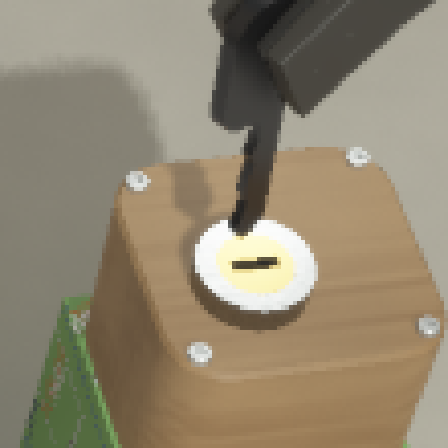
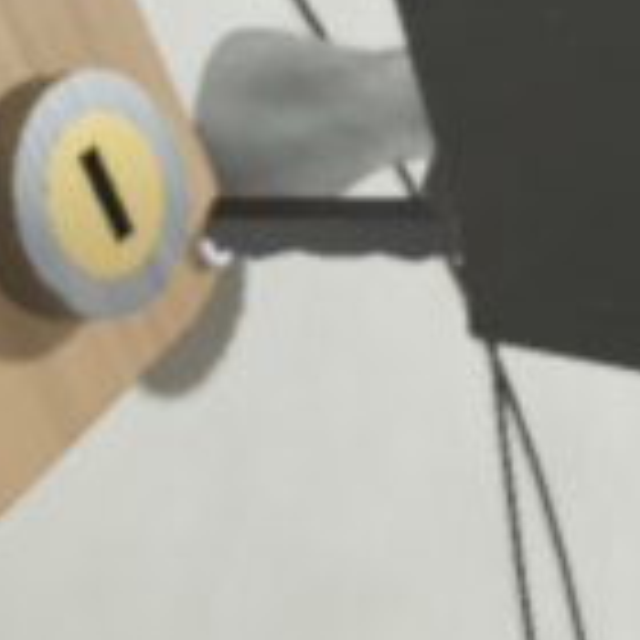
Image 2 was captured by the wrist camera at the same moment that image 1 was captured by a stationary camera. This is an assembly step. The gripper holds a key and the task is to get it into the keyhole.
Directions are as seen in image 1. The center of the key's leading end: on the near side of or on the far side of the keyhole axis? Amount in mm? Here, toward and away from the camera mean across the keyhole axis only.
near side, 2.8 mm

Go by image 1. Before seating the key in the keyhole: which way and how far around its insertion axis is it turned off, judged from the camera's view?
counterclockwise 30°

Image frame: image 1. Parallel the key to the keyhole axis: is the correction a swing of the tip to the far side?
yes

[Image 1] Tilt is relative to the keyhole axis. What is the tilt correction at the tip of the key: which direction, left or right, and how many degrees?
Left, 4°

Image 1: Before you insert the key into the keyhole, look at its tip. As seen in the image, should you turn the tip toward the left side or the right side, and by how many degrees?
The left side, 4 degrees
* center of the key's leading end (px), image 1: (241, 233)
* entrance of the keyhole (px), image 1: (255, 263)
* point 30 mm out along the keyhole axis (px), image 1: (288, 151)
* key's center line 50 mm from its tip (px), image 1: (282, 16)
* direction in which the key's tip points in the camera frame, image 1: [-0.04, 0.68, 0.73]
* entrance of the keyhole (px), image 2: (106, 194)
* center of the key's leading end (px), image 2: (214, 232)
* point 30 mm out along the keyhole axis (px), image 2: (383, 169)
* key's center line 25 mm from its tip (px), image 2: (439, 235)
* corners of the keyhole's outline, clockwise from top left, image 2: (76, 157), (94, 141), (135, 230), (117, 246)
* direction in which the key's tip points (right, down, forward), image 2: [-0.80, -0.01, 0.60]
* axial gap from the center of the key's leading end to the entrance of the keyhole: 9.6 mm
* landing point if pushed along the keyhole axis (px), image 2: (131, 238)
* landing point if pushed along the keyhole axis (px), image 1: (231, 268)

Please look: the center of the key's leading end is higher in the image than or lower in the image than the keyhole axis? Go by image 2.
lower

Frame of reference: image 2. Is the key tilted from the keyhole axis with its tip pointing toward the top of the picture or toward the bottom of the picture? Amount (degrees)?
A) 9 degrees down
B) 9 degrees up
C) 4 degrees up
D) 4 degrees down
C
